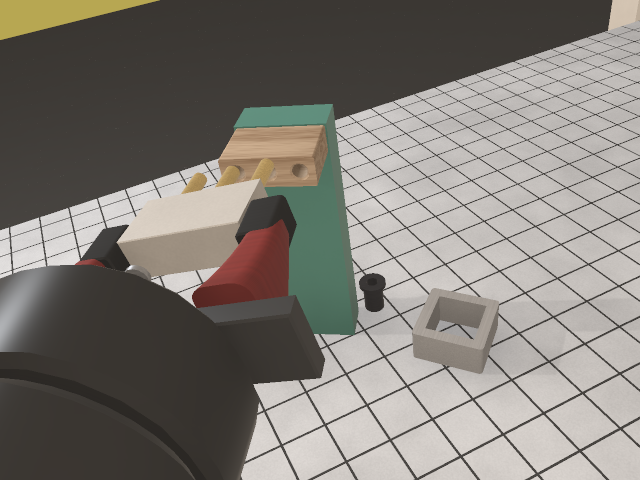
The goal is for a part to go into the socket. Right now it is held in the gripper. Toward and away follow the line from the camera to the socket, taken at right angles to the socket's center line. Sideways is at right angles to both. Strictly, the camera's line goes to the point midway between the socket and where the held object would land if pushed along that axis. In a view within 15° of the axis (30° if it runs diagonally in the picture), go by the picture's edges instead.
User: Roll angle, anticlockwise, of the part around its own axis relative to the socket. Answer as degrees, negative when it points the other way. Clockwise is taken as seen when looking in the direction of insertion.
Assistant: 11.2
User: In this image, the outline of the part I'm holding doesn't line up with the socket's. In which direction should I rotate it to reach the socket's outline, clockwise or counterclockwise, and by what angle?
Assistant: Clockwise, 11.2°.
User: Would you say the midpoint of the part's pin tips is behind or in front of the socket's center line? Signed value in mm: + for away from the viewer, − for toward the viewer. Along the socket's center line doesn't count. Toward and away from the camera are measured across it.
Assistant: -13
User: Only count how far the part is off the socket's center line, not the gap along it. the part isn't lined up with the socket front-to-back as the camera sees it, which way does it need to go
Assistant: back, away from the camera
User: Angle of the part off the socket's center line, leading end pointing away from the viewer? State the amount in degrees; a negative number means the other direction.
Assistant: 0.6
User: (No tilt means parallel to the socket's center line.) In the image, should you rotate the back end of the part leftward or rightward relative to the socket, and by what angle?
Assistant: Rightward, 1.7°
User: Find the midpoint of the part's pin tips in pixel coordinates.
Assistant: [232, 172]
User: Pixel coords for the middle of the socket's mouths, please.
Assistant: [267, 172]
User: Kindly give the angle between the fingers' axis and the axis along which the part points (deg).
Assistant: 1.8
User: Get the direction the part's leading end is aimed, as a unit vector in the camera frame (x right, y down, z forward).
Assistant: [0.19, -0.59, 0.78]
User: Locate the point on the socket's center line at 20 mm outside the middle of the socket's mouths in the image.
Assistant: [254, 203]
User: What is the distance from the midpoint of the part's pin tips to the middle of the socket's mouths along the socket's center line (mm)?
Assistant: 26
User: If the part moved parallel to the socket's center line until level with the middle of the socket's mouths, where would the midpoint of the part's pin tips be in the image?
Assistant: [253, 132]
